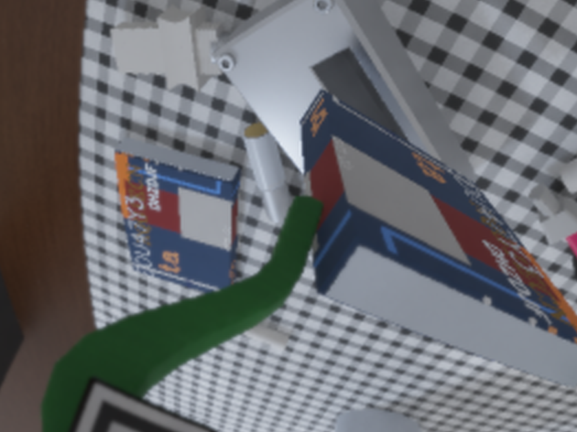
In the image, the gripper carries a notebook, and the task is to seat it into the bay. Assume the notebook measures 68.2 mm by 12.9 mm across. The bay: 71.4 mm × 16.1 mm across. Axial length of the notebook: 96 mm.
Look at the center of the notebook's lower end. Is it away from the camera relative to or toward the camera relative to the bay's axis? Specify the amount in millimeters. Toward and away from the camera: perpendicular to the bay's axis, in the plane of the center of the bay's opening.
2.4 mm toward
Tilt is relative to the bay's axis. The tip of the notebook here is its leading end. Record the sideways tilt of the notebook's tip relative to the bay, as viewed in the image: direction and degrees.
Left, 15°
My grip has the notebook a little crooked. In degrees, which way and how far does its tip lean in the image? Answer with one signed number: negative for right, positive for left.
15°
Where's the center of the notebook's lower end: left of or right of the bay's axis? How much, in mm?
5.6 mm right
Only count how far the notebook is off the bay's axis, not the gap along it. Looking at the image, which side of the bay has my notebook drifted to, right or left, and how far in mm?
Right, 5.6 mm
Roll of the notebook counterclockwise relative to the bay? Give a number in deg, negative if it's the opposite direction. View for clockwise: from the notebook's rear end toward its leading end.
24
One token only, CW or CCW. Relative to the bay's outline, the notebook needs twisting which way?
CW
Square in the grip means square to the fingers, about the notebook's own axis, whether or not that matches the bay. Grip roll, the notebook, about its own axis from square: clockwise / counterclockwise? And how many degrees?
4° clockwise
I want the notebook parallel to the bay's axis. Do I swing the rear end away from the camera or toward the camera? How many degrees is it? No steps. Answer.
17° away
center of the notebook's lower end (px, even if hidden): [392, 152]
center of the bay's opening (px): [380, 135]
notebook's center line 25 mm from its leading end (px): [407, 181]
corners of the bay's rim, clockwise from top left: [310, 68], [348, 48], [442, 195], [408, 208]
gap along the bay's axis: 12.3 mm
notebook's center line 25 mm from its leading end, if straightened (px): [383, 197]
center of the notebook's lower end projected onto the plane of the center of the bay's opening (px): [396, 133]
